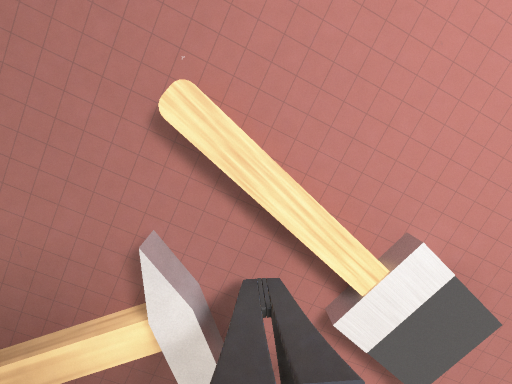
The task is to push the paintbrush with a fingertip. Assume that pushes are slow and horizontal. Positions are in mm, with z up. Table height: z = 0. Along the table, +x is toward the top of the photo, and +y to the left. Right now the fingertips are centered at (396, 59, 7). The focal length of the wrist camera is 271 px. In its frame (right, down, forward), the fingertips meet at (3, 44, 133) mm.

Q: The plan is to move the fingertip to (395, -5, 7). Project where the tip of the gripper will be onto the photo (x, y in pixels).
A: (386, 279)

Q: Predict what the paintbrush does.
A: It slides along with almost no turn.
